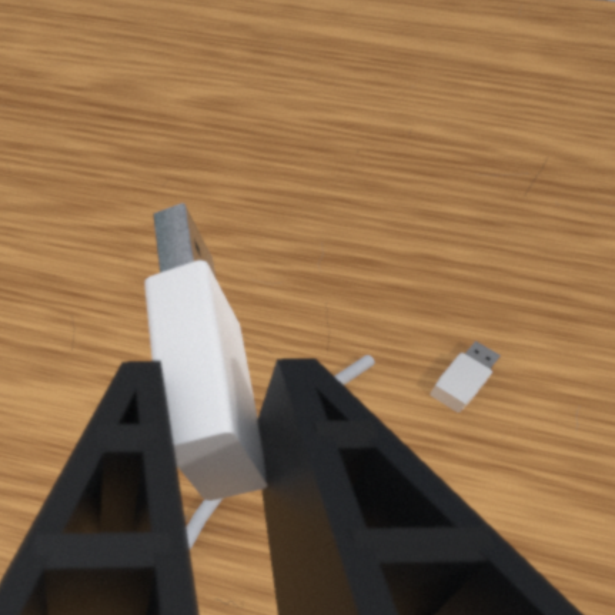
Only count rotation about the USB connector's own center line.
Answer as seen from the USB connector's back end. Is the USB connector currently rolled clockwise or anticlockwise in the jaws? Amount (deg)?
26° anticlockwise
